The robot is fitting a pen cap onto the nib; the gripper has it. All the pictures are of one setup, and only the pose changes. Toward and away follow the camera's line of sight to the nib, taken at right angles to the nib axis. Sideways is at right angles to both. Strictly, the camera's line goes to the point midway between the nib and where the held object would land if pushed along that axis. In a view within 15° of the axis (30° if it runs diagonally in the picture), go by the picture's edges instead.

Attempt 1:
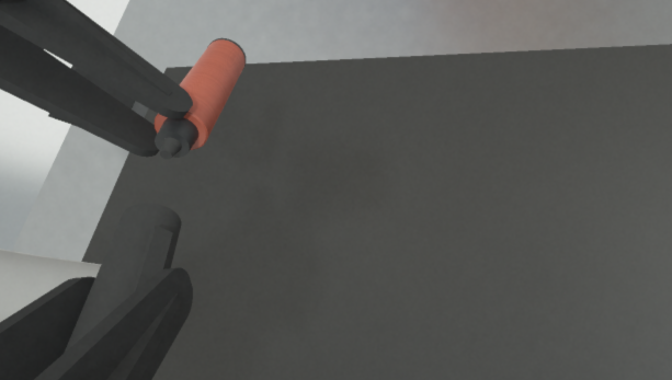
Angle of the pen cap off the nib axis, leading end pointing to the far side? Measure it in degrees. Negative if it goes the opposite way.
+6
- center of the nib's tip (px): (165, 155)
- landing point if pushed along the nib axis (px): (175, 179)
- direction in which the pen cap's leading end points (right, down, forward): [-0.21, -0.63, 0.75]

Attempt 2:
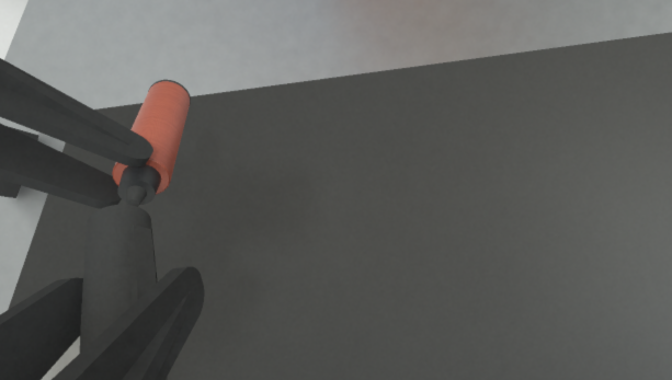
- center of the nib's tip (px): (132, 203)
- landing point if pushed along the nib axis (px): (129, 198)
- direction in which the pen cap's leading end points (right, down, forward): [-0.45, -0.63, 0.63]

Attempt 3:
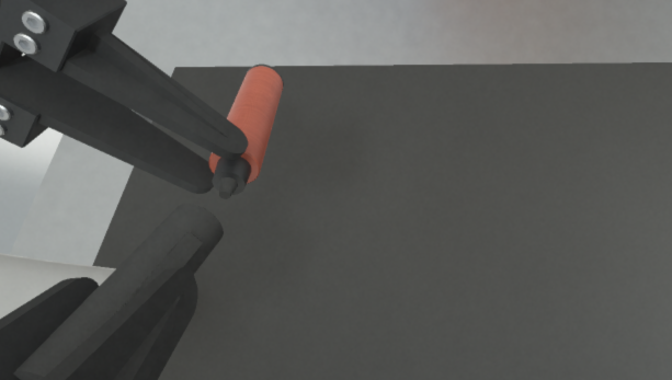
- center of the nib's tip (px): (224, 195)
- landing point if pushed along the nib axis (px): (210, 194)
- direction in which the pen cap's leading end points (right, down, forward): [0.21, -0.58, 0.79]
